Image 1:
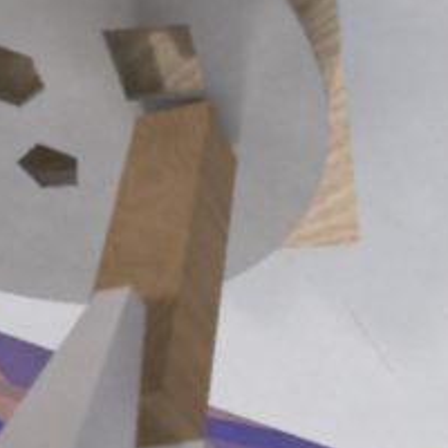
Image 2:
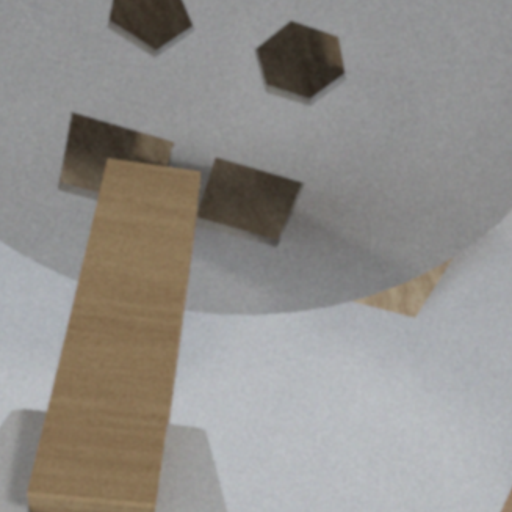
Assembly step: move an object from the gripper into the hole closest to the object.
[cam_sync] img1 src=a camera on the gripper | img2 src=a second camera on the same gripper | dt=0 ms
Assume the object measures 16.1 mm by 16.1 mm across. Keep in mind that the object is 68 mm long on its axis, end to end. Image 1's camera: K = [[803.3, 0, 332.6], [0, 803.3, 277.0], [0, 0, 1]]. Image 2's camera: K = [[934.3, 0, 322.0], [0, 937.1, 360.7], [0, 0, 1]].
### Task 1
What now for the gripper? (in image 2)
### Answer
Turn the object 10° clockwise, as seen from its back end. Shift the object 0.78 cm left and 0.29 cm to the near side. Then slide it straight in.
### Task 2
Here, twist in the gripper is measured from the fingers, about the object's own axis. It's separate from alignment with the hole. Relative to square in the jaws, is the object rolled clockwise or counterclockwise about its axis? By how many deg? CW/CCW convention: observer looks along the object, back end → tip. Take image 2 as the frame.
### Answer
0°
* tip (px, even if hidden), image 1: (188, 137)
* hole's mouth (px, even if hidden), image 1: (185, 158)
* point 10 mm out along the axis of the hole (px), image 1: (179, 190)
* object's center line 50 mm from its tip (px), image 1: (153, 328)
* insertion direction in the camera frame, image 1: [0.00, -0.77, 0.63]
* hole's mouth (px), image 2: (114, 166)
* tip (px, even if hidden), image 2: (153, 198)
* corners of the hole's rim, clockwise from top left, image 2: (71, 111), (174, 142), (153, 216), (57, 189)
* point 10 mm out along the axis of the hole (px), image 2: (105, 203)
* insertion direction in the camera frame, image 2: [0.02, -0.76, 0.65]
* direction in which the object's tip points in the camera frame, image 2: [0.00, -0.76, 0.65]
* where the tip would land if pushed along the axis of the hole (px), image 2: (154, 190)
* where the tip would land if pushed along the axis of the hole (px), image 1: (189, 129)
